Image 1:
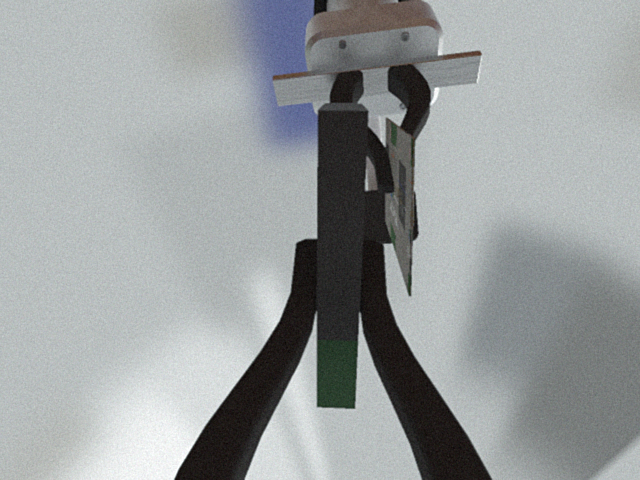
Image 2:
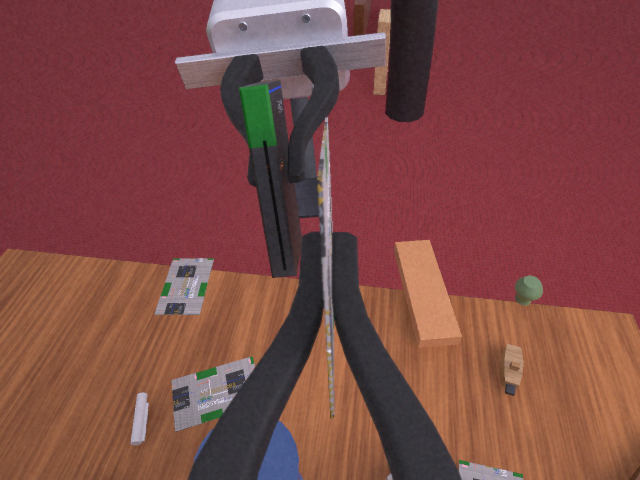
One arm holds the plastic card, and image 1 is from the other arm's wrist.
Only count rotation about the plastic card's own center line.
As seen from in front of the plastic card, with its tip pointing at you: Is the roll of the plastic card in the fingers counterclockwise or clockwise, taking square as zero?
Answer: Clockwise
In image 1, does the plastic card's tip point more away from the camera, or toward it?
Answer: Toward
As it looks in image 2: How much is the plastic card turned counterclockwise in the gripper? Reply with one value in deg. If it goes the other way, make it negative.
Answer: 3
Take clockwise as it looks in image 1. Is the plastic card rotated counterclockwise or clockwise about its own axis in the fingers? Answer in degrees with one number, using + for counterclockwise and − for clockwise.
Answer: -3
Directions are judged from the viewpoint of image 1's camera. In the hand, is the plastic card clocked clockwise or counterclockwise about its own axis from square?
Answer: Clockwise
